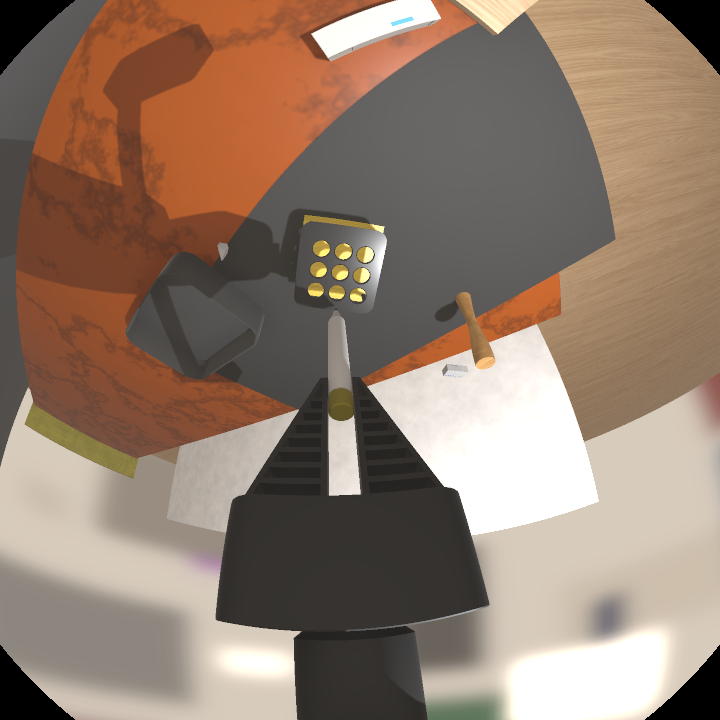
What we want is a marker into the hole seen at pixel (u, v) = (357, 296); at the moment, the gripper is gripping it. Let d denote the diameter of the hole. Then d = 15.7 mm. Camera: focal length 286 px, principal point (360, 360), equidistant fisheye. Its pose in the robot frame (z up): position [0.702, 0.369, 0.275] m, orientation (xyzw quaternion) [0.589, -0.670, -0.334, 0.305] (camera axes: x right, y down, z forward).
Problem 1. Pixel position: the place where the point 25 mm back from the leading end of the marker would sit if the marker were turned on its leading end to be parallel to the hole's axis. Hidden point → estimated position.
(336, 319)
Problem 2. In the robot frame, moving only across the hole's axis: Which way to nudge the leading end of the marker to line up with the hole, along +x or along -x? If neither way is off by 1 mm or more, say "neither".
+x
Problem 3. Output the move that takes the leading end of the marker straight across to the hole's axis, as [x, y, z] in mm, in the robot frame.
[6.0, -22.7, -5.1]
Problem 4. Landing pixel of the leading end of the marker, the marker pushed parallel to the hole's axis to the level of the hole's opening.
(335, 306)
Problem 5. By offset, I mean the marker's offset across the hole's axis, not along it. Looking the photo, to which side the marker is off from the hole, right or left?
Left
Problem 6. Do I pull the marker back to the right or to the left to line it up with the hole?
right
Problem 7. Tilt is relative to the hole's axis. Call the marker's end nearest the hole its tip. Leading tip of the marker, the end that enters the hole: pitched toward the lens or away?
Toward the lens
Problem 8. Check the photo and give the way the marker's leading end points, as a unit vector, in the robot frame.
[-0.32, 0.12, -0.94]
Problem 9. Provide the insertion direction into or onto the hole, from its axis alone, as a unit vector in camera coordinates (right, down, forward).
[-0.09, -0.53, 0.84]
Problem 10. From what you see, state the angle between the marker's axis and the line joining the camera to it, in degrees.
24
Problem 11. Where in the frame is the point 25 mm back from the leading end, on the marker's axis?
(336, 320)
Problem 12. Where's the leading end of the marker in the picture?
(335, 308)
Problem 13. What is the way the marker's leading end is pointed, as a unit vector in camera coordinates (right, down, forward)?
[-0.09, -0.56, 0.82]
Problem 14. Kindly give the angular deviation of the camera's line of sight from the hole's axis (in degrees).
20
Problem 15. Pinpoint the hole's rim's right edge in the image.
(365, 295)
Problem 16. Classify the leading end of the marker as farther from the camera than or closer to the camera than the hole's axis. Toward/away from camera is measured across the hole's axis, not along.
farther
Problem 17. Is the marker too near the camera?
No
